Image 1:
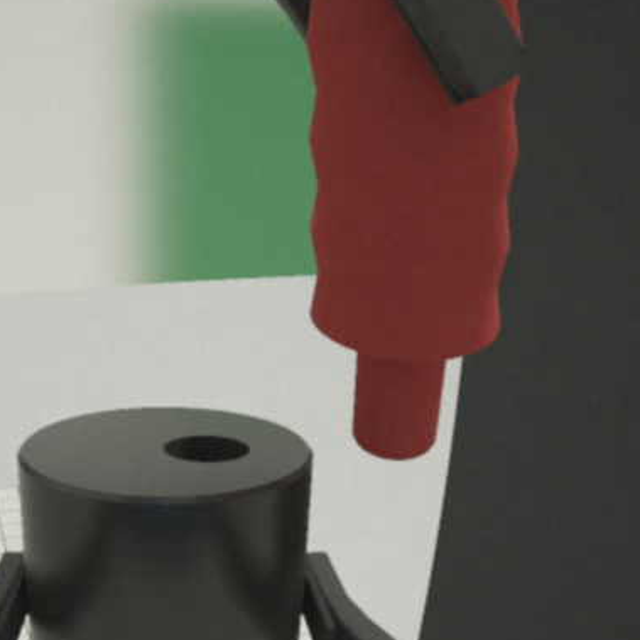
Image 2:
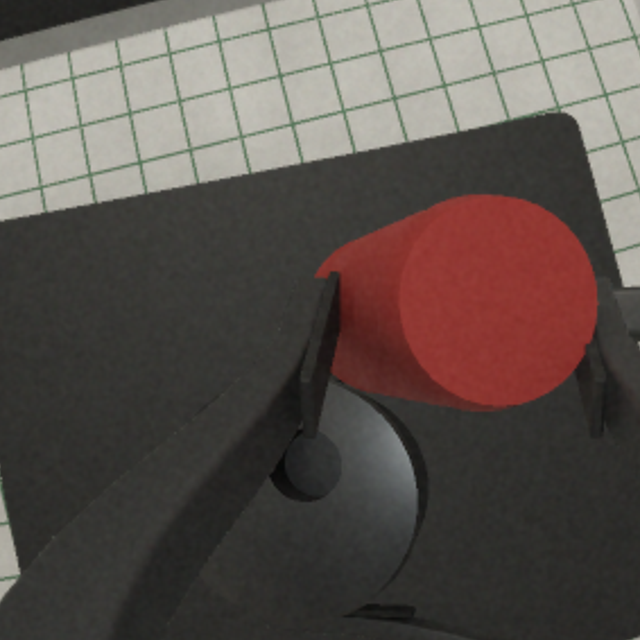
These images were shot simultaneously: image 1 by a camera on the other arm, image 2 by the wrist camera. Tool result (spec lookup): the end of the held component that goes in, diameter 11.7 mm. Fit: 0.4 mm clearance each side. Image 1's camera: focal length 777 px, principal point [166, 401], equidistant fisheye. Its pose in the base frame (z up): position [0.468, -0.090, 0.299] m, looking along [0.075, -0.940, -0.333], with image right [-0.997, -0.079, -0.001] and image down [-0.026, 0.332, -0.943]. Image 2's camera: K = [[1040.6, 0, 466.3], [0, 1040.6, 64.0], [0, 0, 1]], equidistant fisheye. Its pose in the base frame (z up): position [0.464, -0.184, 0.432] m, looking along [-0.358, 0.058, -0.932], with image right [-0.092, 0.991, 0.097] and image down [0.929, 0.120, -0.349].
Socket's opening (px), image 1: [206, 448]
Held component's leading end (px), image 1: [393, 436]
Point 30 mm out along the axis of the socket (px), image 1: [209, 237]
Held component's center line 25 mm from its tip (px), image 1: [407, 264]
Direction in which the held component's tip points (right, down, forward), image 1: [0.08, 0.84, 0.54]
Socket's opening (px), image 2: [304, 465]
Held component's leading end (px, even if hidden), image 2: [357, 317]
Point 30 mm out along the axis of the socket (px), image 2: [274, 469]
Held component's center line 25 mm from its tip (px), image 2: [396, 312]
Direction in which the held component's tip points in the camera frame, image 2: [-0.32, 0.25, 0.91]
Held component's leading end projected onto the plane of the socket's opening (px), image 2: [360, 320]
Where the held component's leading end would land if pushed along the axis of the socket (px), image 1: [391, 466]
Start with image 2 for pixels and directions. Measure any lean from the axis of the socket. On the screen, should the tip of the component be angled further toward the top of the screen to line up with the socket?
No
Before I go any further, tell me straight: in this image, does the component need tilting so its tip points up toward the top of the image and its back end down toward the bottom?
No
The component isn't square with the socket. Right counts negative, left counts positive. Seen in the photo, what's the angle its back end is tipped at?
-18°
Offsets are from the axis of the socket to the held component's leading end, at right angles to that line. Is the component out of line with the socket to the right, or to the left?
right
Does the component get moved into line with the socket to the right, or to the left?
left
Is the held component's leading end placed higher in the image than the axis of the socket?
Yes
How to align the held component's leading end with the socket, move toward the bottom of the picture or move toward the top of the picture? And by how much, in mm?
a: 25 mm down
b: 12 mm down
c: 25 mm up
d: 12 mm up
a
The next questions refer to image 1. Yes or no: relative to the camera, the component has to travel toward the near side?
No
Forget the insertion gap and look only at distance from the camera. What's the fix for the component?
Move it away from the camera.
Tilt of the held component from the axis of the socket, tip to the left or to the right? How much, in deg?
1° right
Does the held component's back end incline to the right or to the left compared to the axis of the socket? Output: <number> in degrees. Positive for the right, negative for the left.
-1
